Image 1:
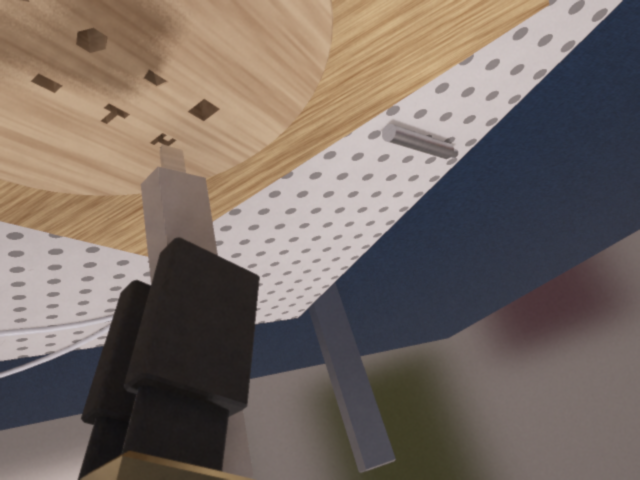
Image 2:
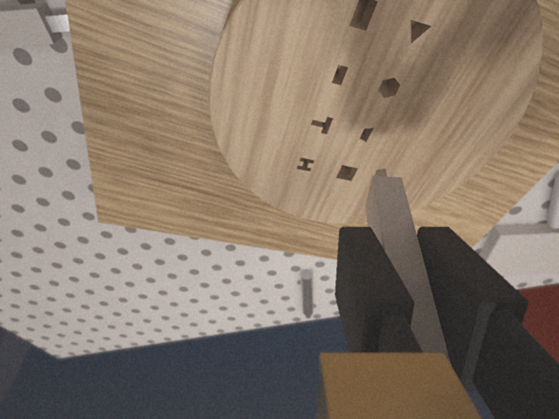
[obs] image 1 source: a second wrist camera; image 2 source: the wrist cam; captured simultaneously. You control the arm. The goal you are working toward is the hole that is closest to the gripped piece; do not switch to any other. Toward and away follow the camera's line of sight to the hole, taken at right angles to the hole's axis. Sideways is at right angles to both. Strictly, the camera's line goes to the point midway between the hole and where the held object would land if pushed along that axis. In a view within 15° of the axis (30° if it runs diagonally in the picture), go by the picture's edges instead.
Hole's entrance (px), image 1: (154, 79)
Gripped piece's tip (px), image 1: (169, 149)
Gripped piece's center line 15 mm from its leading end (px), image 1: (177, 209)
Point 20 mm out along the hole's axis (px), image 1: (168, 145)
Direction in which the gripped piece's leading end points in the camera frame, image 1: [-0.22, -0.90, 0.37]
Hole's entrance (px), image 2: (365, 134)
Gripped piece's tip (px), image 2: (379, 174)
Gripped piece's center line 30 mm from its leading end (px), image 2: (394, 256)
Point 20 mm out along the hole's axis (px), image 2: (378, 172)
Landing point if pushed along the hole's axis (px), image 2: (365, 134)
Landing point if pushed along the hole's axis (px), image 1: (154, 79)

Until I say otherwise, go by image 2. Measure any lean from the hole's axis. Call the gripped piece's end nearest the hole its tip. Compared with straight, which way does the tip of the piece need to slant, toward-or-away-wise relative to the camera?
Toward the camera

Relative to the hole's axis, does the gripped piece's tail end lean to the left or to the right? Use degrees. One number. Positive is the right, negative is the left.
-4

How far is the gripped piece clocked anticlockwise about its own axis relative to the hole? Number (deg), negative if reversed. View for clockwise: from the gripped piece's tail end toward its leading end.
+14

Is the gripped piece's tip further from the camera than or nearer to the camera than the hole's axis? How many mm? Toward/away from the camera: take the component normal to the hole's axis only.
0 mm

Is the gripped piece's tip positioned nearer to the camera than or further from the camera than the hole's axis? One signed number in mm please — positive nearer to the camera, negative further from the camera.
0
